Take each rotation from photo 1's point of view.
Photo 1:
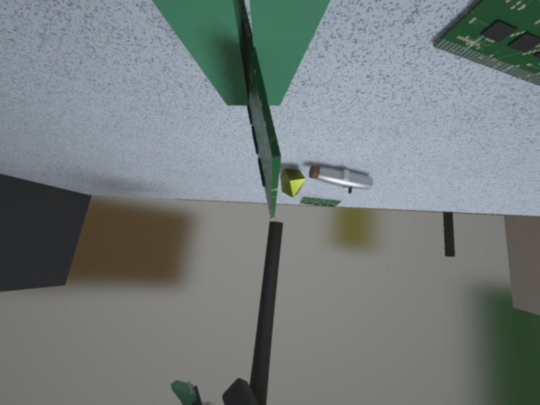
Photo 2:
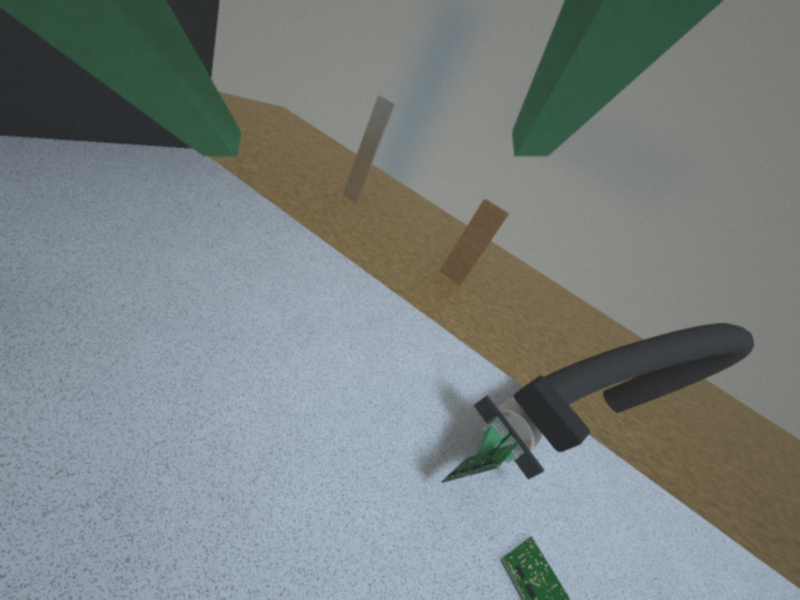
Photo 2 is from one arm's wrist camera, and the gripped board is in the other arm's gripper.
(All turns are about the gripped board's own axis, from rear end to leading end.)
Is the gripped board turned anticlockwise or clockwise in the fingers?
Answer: Anticlockwise
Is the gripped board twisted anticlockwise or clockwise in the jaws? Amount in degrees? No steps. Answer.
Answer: Anticlockwise, 11 degrees
